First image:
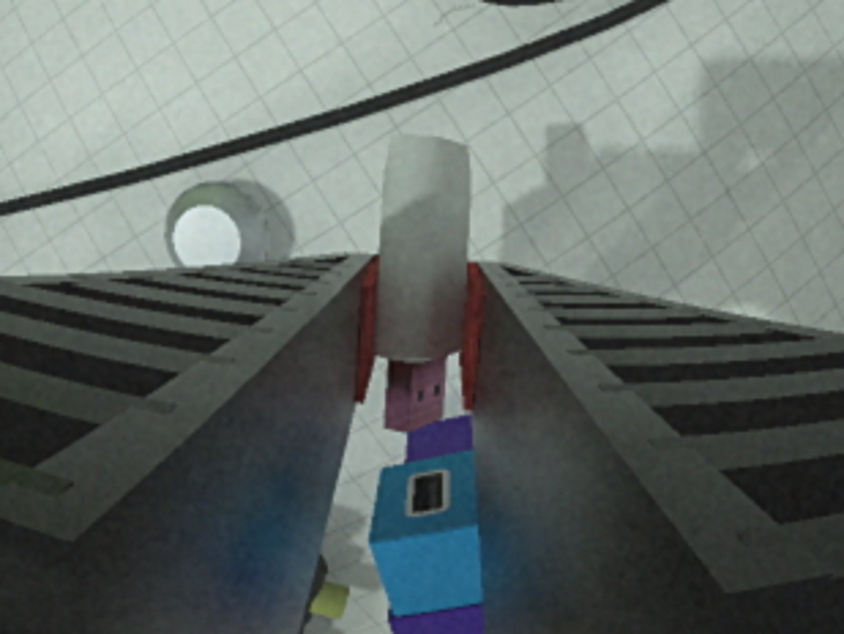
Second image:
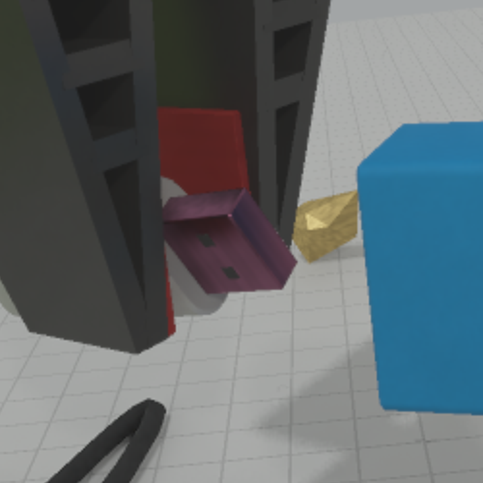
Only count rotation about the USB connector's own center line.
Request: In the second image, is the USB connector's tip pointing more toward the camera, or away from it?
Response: Toward
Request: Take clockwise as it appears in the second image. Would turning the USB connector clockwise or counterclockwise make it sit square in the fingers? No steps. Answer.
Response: Clockwise
